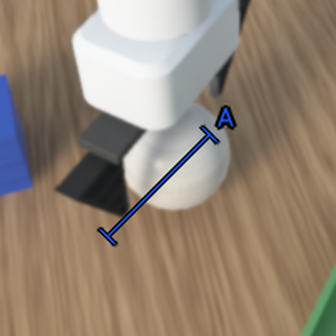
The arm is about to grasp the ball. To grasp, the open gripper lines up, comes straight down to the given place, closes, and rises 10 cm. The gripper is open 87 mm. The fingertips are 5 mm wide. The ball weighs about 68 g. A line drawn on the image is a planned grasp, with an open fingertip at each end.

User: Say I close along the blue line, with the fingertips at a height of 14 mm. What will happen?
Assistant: It's held firmly, and lifts cleanly.
